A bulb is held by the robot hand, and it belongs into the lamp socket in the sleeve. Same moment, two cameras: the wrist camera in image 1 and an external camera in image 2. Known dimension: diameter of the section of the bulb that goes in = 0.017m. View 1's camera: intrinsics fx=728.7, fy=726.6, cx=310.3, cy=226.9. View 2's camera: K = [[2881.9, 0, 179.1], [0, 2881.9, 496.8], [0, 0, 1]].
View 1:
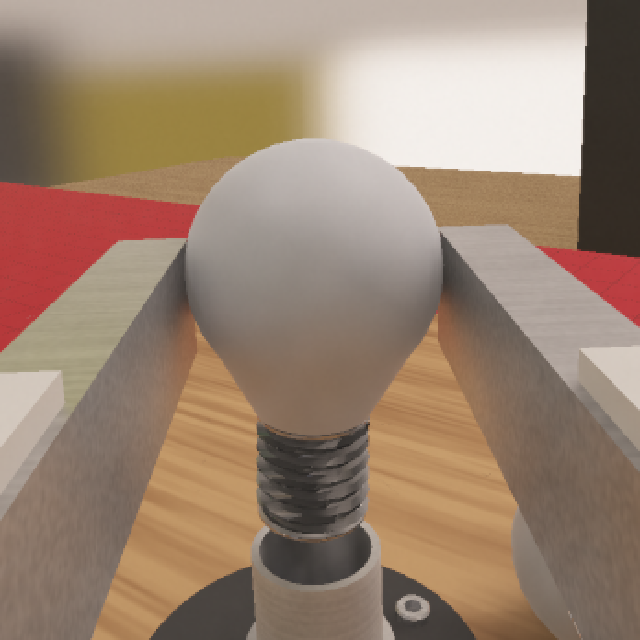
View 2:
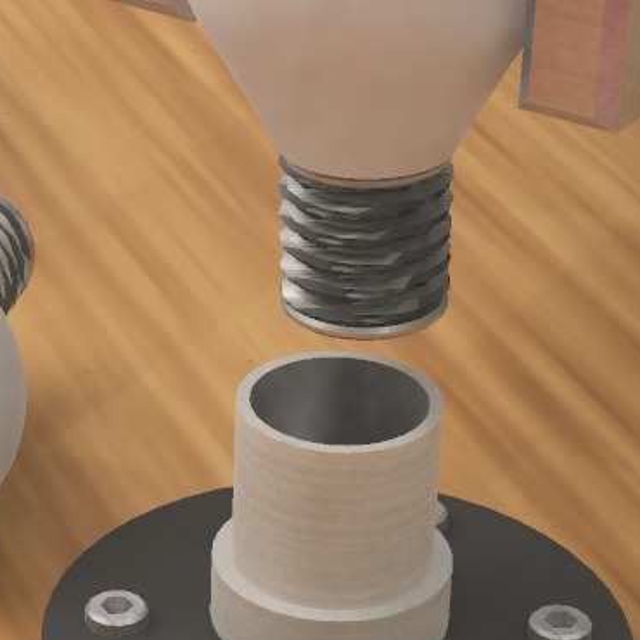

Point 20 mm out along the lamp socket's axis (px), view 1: [310, 430]
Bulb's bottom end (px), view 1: [312, 509]
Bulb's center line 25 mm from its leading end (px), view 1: [313, 354]
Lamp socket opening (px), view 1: [315, 546]
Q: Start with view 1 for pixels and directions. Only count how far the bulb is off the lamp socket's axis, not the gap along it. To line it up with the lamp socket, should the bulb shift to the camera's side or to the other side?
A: the other side
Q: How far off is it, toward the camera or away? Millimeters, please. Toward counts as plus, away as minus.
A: +4 mm
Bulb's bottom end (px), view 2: [364, 305]
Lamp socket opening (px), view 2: [339, 400]
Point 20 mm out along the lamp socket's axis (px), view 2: [348, 216]
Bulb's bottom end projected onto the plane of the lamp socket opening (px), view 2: [360, 385]
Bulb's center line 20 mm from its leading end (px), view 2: [367, 114]
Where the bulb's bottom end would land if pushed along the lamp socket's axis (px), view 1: [314, 561]
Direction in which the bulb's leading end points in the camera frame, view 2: [0.02, 0.87, 0.49]
